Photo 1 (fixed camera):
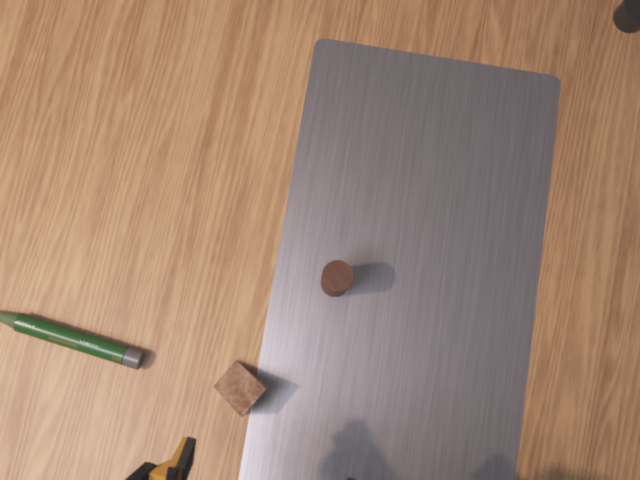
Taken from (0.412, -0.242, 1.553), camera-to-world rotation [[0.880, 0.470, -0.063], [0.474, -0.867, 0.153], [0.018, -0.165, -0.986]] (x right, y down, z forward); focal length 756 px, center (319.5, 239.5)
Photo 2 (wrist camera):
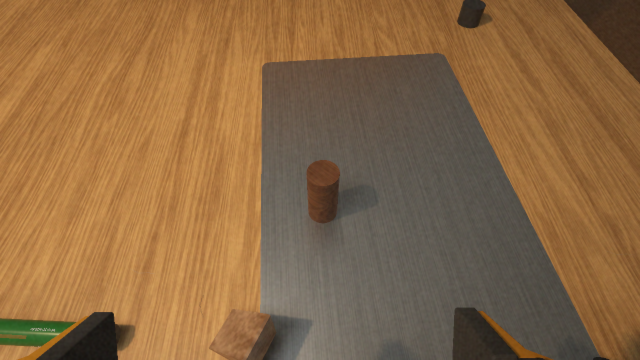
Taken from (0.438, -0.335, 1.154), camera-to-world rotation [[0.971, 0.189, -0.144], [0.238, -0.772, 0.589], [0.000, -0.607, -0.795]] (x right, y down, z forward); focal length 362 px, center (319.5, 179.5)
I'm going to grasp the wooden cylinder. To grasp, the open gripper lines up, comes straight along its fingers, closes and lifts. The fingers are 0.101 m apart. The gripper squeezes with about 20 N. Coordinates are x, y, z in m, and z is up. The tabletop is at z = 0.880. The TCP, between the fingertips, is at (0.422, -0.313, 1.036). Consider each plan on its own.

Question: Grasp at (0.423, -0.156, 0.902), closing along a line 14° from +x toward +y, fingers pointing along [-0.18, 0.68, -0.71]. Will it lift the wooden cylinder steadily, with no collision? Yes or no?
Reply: Yes

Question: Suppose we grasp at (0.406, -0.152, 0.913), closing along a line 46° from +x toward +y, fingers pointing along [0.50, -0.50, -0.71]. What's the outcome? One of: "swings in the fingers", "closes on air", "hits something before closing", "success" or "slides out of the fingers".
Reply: success

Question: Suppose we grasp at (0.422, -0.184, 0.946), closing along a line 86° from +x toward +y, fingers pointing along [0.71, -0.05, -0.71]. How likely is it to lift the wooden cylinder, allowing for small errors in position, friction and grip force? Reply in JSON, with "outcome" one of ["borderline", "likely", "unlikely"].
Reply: {"outcome": "unlikely"}

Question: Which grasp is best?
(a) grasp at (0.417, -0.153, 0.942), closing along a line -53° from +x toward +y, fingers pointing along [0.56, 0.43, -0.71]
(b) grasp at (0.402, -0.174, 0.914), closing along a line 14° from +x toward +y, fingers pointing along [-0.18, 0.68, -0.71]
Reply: (b)

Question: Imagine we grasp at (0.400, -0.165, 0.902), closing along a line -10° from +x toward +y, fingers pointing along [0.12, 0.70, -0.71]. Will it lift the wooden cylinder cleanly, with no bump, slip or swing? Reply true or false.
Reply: true

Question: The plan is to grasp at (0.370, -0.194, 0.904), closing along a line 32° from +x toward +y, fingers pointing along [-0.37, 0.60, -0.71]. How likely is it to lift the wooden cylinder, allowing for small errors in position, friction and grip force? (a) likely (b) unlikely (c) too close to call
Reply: b

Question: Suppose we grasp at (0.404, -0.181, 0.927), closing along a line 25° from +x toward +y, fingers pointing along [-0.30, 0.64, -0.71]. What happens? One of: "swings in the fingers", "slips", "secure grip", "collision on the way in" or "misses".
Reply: slips

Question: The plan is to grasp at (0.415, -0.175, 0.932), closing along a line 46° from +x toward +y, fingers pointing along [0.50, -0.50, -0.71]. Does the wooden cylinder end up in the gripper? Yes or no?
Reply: Yes
